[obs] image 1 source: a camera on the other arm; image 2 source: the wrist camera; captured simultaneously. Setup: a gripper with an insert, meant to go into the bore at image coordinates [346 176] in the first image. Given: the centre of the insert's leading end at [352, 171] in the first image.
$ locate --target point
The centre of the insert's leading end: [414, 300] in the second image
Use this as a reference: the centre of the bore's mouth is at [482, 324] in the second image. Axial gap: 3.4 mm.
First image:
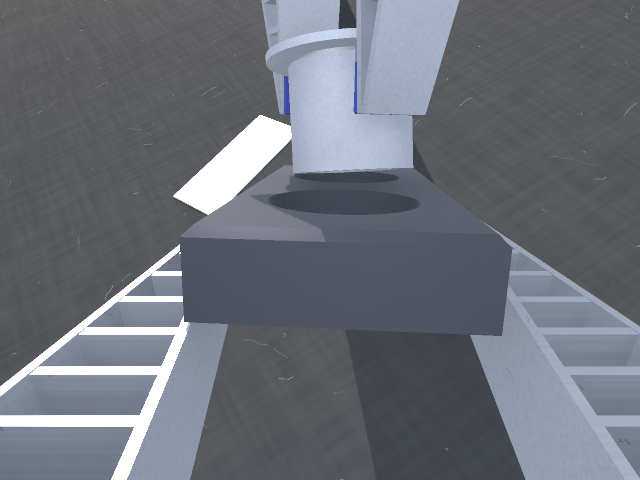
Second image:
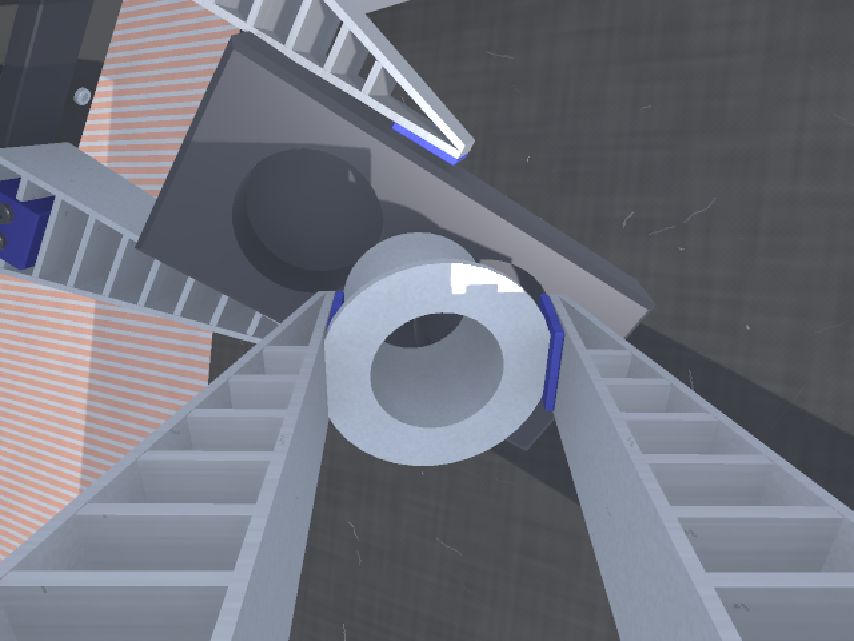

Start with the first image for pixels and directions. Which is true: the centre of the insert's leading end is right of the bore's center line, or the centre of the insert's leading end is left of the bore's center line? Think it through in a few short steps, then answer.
Leading end at [352, 171], bore at [346, 176]
Gap along the axis ≈ 3.4 mm
Pushed straight in, it lands at [352, 183]
Its miss has a component of 6.0 px right
Scale that way ≈ 3.47 px/mm
Offset = 6.0 / 3.47 = 1.7 mm
=> Right
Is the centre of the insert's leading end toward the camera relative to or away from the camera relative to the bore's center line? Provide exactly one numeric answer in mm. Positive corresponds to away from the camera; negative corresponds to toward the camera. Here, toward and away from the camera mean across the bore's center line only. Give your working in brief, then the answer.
The first image: leading end at [352, 171], bore at [346, 176]
The second image: leading end at [414, 300], bore at [482, 324]
Let g be the gap along the axis, d the offset away from the first image's camera, and s the offset to the right in the first image
s ≈ 1.7 mm
In the first image it looks 1.4 mm out along the axis: 0.99 g + 0.11 d = 1.4
In the second image it looks -13.8 mm across the axis (right is positive): 0.71 d - 0.7 s = -13.8
Solving: g = 3.4 mm, d = -17.8 mm
=> -17.8
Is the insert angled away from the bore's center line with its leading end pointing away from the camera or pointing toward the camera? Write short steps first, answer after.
If it were straight, the insert would be seen about 84° from end-on
It's seen about 91° from end-on
Its rear end leans 91 - 84 = 7° away from the camera, so its leading end points toward the camera
=> Toward
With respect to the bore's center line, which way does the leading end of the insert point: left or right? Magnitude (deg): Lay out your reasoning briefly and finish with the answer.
Leading end at [352, 171]
30 mm back along its center line: [348, 55]
If it were straight, that would be at [356, 52]
The difference has a component of 8.0 px left
At about 3.89 px/mm, that's 8.0 / 3.89 = 2.1 mm
Its rear end leans asin(2.1 / 30) = 4° that way, so its leading end points right
=> Right, 4°
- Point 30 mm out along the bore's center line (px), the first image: [349, 72]
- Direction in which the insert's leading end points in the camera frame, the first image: [0.04, 0.99, 0.12]
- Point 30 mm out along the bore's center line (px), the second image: [497, 397]
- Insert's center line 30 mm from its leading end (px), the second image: [437, 372]
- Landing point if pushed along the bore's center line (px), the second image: [414, 293]
